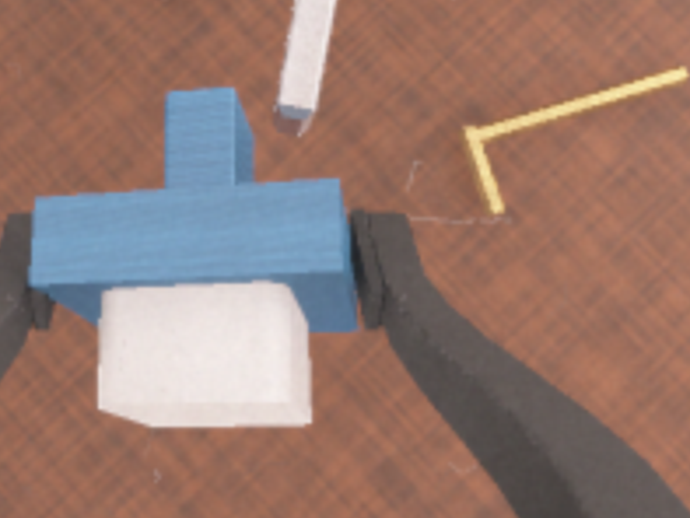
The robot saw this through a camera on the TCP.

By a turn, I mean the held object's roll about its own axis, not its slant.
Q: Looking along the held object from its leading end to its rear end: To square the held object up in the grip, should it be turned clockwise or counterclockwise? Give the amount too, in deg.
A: counterclockwise, 11.2°

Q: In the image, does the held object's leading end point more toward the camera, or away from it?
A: away
